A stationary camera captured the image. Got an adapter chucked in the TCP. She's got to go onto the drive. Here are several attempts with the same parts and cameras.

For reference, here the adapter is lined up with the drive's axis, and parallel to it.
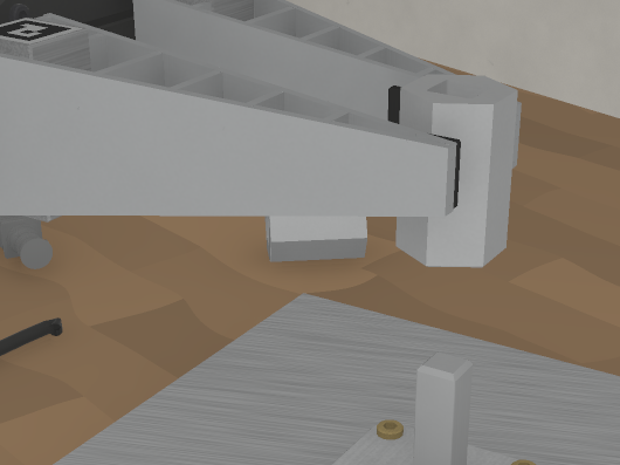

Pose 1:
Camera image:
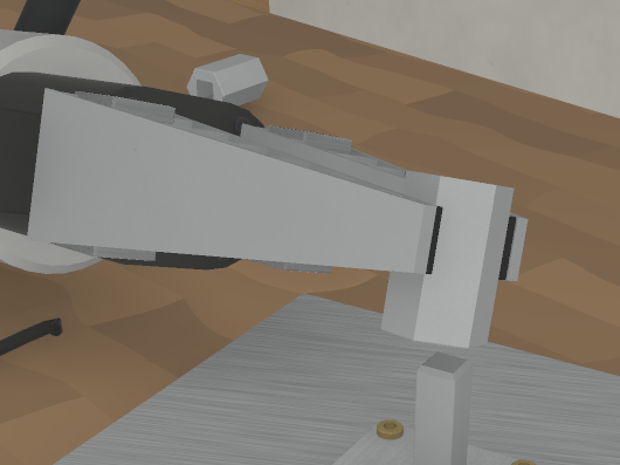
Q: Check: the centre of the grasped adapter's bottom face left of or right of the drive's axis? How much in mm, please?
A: left, 2.6 mm
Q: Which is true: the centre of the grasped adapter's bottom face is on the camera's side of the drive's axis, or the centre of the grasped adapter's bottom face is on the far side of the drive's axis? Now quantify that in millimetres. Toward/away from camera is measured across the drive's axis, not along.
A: camera's side, 4.6 mm
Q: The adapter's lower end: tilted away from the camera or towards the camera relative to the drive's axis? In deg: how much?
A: towards, 20°
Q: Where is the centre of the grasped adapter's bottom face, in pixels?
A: (434, 337)

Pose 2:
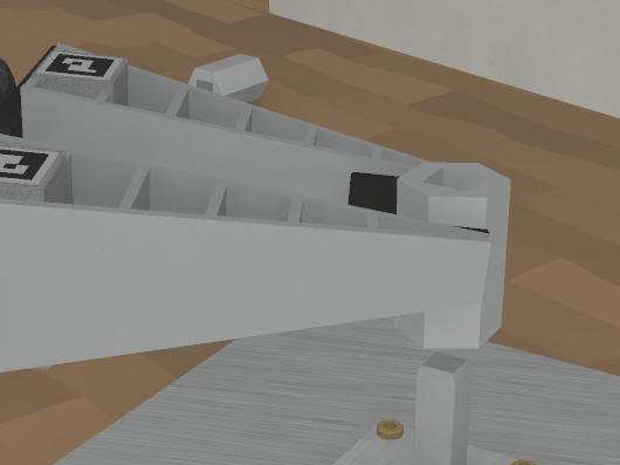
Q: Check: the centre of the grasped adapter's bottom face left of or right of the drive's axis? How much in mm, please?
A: right, 0.2 mm
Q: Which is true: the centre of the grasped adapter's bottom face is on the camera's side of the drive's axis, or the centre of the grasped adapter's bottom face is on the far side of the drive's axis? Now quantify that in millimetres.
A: camera's side, 0.1 mm
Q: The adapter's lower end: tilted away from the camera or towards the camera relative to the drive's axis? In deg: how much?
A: 0°
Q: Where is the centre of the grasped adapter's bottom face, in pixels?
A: (447, 327)

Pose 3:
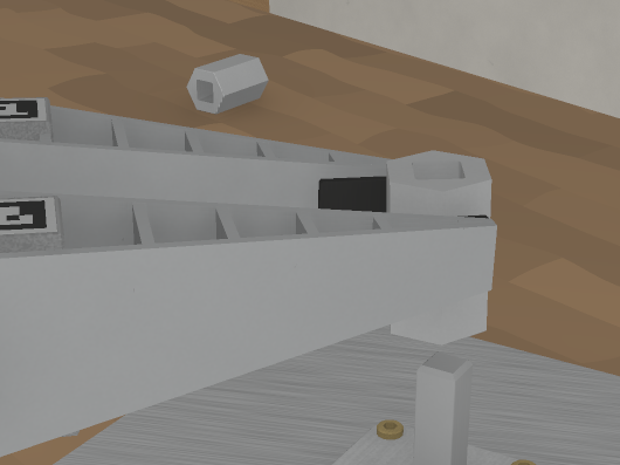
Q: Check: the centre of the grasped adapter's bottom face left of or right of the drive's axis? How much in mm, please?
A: left, 2.4 mm
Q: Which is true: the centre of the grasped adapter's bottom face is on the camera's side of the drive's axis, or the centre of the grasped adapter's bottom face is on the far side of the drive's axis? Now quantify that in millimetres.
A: camera's side, 2.7 mm
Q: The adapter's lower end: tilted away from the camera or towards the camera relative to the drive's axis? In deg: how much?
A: away, 1°
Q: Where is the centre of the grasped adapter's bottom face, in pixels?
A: (436, 320)

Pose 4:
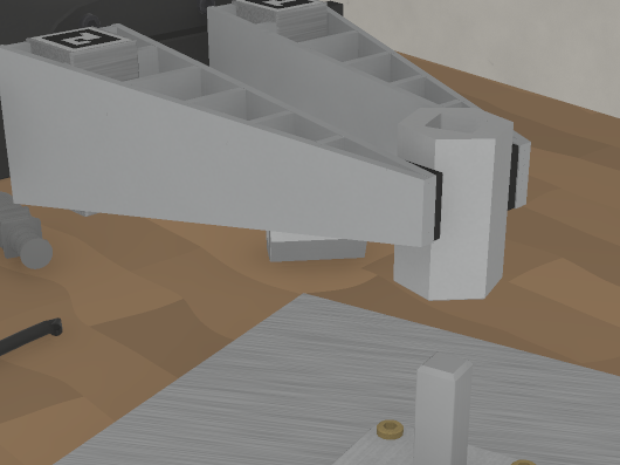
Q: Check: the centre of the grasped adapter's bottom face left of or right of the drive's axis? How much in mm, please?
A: left, 0.3 mm
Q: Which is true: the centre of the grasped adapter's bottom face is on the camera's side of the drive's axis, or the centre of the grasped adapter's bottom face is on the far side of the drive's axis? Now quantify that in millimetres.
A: camera's side, 2.8 mm
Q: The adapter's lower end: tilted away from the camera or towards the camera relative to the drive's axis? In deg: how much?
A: 0°
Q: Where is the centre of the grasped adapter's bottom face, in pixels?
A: (448, 279)

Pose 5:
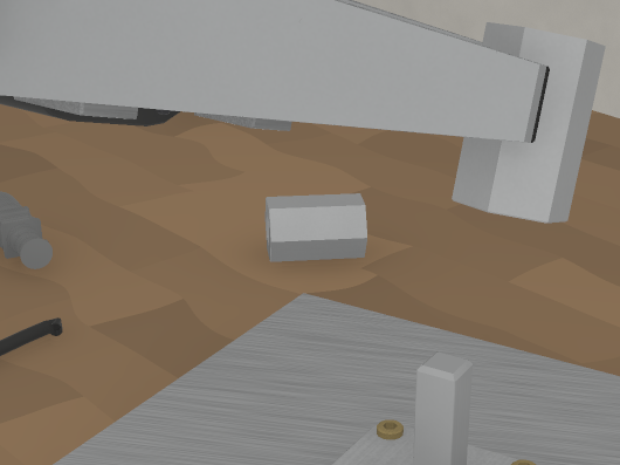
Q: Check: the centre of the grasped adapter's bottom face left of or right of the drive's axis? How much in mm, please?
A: right, 11.2 mm
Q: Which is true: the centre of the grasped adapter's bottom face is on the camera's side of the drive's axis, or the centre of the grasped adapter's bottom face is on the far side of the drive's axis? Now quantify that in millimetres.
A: camera's side, 13.5 mm
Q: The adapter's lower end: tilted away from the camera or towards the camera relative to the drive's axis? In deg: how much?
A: towards, 16°
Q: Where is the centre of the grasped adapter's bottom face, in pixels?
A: (509, 211)
